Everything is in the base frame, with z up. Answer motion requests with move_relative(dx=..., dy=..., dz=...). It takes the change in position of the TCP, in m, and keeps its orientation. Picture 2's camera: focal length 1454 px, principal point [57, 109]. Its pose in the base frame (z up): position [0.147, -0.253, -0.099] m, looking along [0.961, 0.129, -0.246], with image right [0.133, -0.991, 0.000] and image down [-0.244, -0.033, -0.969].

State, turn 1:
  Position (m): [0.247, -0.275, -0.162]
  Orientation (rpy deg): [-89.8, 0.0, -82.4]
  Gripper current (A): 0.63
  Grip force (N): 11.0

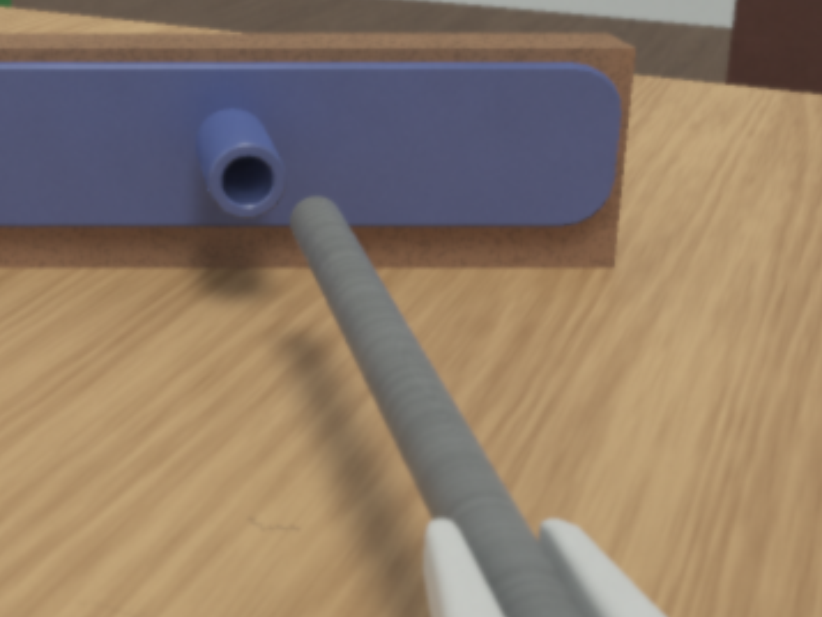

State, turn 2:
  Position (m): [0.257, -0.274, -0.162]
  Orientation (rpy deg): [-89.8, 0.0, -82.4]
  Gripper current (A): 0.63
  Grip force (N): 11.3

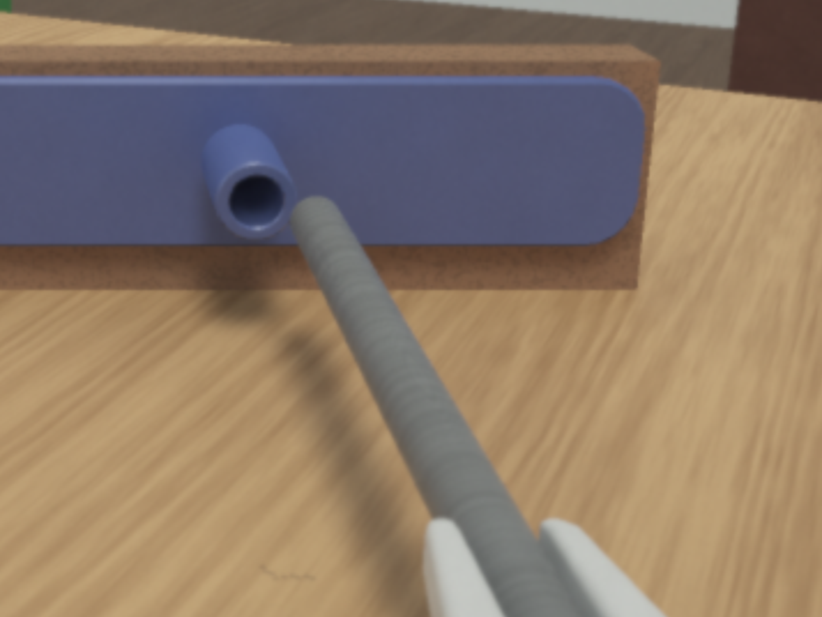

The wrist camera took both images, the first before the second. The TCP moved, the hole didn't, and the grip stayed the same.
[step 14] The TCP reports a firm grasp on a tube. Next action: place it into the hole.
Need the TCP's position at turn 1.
[0.247, -0.275, -0.162]
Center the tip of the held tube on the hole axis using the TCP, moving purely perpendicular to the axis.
move_relative(dx=-0.001, dy=0.007, dz=0.000)
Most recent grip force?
11.3 N
